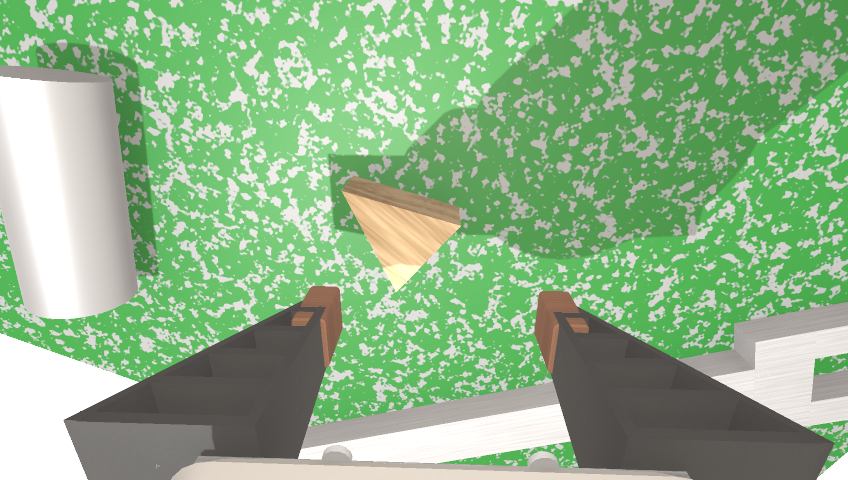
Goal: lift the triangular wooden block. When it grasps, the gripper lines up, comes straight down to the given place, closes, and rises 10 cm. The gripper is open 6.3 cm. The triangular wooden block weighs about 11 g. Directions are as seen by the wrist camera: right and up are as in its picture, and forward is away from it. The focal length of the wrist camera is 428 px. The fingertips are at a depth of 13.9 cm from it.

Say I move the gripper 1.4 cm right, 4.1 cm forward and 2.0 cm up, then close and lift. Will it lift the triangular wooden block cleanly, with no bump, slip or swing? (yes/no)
no
